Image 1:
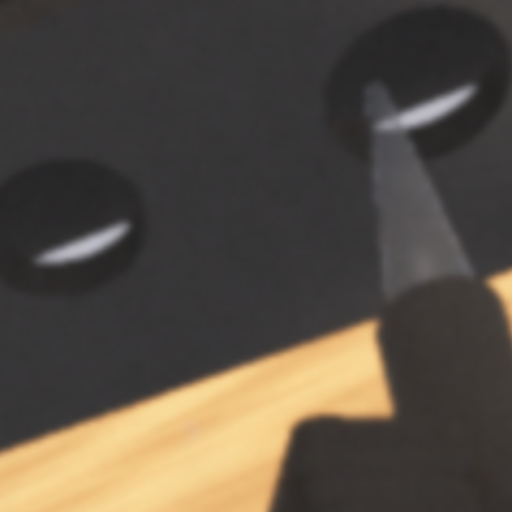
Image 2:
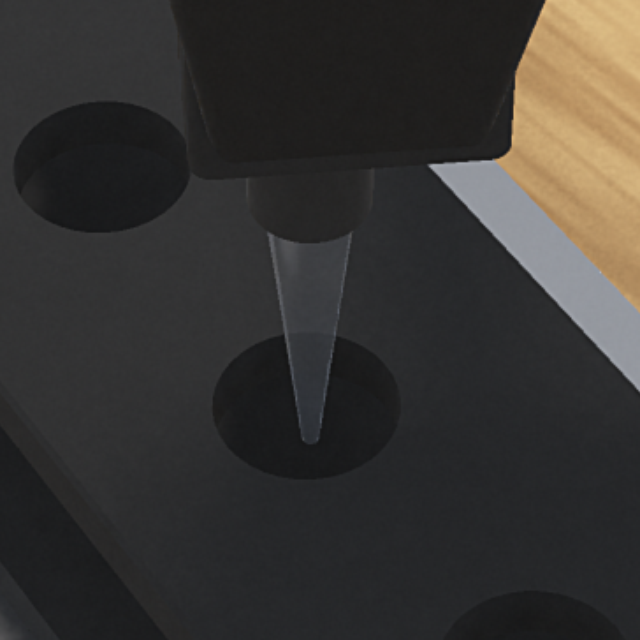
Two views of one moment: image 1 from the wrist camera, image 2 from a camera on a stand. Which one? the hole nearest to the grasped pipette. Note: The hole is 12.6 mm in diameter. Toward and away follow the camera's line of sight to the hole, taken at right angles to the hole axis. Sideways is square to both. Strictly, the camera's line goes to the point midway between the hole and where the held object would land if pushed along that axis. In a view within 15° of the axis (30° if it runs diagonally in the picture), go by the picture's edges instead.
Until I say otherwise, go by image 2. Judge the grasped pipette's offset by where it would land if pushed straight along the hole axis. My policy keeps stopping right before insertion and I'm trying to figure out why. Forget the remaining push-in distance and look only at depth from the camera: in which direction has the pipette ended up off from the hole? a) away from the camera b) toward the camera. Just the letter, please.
b
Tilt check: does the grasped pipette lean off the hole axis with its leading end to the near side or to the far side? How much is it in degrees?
0 deg
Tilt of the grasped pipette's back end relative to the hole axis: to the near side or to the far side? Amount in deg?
0 deg
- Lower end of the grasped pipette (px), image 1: (375, 89)
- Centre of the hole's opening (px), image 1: (417, 88)
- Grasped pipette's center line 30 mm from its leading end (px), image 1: (459, 398)
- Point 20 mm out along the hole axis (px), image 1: (476, 282)
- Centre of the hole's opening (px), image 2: (306, 404)
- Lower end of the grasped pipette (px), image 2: (310, 437)
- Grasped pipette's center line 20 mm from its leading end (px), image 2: (310, 236)
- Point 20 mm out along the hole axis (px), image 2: (304, 202)
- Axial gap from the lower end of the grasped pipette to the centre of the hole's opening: 0.2 mm
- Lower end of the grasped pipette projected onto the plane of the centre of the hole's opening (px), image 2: (310, 439)
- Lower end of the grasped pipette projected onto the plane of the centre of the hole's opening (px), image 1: (374, 88)
